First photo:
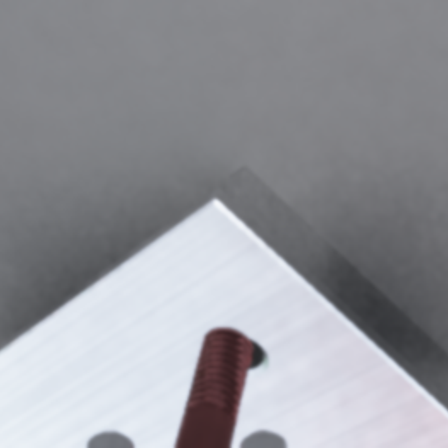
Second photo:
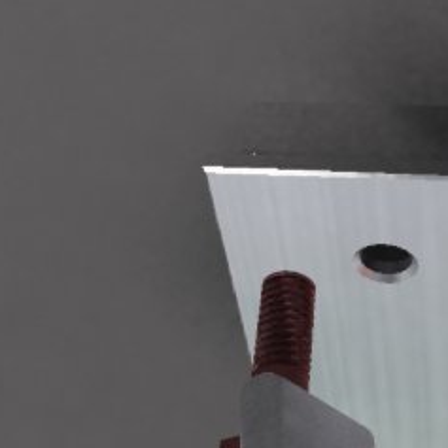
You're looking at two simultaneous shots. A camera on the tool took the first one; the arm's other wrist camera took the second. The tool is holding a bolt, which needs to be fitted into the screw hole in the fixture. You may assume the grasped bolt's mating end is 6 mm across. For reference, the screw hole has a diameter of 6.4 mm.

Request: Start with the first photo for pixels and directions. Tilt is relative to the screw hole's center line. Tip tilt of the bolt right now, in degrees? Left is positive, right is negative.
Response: +2°

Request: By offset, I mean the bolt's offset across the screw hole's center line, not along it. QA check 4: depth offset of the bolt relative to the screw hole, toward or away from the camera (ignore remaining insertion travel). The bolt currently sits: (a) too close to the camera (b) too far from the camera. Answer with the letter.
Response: a

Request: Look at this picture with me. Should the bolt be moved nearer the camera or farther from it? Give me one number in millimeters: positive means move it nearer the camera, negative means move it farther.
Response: -14.2 mm

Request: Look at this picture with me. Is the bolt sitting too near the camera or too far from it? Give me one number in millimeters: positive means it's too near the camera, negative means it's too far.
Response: +14.2 mm

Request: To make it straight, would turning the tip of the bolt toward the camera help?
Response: No

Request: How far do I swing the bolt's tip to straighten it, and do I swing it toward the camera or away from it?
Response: 2°, away from the camera

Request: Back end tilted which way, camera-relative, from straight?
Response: Away from the camera.
